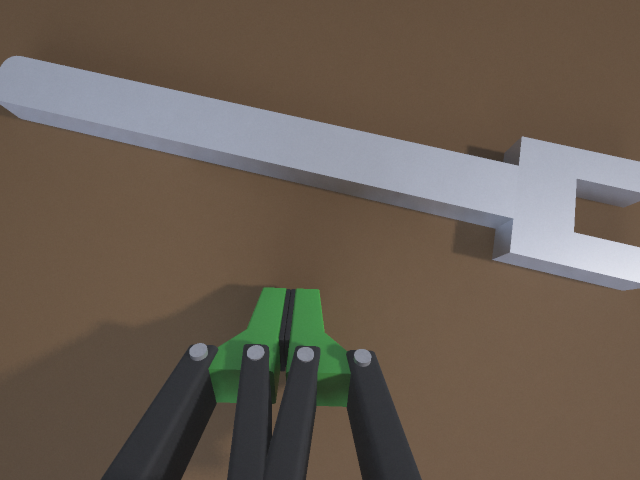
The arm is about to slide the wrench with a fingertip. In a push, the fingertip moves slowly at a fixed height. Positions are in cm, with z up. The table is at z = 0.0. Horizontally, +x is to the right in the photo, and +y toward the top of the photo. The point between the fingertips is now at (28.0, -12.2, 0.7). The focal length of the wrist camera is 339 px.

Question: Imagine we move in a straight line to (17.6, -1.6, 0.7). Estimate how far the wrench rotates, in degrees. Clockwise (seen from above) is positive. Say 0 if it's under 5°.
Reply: 11
